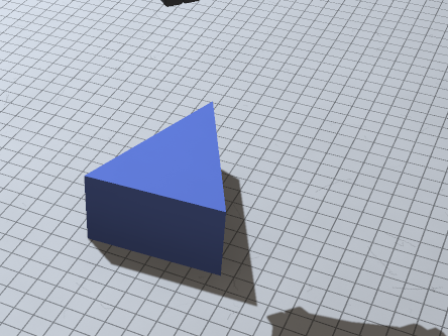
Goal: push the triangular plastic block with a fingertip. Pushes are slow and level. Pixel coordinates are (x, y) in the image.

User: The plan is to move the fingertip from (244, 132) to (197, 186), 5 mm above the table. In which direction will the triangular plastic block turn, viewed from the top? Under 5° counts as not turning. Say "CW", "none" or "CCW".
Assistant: CCW
